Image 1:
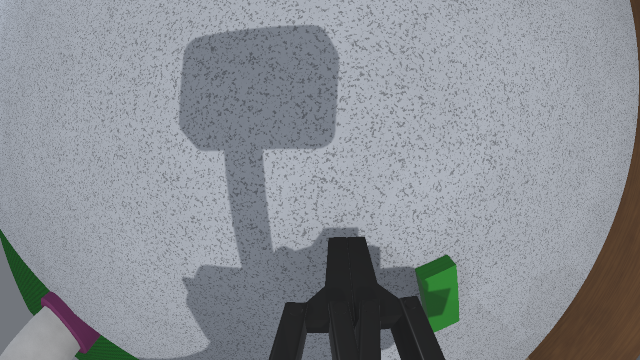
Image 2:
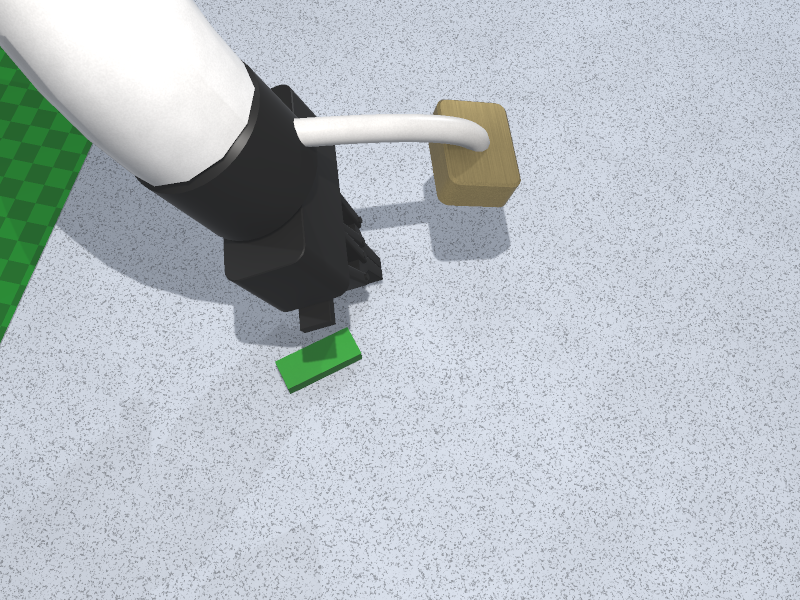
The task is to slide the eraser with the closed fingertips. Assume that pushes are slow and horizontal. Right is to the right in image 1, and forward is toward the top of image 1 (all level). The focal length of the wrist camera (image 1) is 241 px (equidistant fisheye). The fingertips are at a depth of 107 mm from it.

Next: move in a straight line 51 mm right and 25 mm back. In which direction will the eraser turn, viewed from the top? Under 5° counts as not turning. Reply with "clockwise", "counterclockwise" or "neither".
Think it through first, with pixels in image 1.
The push goes from (345, 248) to (435, 281).
In image 1, it goes mostly right.
The center of mass is at (439, 297).
The push's line passes above the center of mass.
Pushing right, above the center of mass, turns it clockwise.
Answer: clockwise

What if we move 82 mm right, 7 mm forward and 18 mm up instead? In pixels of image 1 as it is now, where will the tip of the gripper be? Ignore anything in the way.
(513, 240)
